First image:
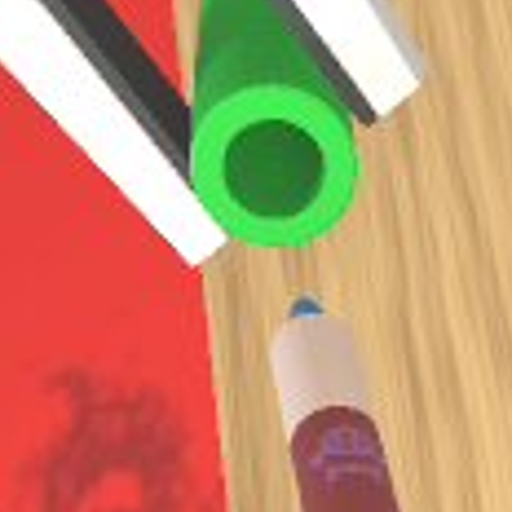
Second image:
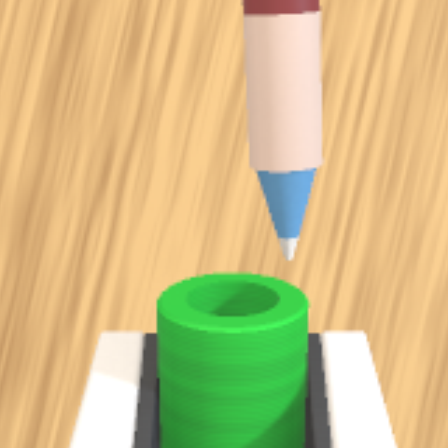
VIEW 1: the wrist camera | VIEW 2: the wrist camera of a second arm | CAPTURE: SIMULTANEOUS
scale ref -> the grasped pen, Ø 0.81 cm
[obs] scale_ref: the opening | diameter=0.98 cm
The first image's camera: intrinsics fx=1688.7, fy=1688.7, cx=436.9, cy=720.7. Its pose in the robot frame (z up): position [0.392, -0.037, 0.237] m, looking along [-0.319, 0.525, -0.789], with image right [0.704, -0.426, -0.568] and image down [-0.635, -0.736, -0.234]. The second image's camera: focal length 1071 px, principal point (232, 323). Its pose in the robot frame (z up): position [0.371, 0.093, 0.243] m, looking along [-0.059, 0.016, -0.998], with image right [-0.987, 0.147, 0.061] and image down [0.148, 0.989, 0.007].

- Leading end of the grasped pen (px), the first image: (300, 295)
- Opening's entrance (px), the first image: (274, 170)
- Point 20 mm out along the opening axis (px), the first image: (277, 265)
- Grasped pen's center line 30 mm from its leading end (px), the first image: (339, 465)
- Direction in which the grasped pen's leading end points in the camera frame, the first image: [-0.17, -0.67, 0.72]
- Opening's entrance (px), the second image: (232, 298)
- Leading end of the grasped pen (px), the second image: (288, 259)
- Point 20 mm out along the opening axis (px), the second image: (232, 105)
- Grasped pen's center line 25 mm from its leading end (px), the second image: (282, 30)
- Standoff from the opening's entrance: 0 mm
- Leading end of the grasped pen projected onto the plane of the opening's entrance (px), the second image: (288, 260)
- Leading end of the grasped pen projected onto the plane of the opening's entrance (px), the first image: (300, 294)
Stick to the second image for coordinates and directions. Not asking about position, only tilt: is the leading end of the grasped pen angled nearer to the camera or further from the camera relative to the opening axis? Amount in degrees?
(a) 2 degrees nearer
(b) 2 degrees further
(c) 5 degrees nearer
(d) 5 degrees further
c
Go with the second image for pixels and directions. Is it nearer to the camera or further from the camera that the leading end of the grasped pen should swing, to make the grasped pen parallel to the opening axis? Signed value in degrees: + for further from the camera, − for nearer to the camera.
5
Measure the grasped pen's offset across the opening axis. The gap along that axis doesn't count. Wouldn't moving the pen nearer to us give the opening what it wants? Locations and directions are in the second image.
Yes
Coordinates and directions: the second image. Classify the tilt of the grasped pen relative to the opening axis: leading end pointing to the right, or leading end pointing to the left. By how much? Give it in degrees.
Right, 3 degrees
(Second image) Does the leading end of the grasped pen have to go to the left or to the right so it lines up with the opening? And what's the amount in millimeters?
Left, 6 mm
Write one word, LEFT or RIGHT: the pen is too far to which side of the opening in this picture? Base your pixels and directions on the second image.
RIGHT
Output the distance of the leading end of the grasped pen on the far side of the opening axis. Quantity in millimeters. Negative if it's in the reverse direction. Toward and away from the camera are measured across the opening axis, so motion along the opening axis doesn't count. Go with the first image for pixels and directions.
13
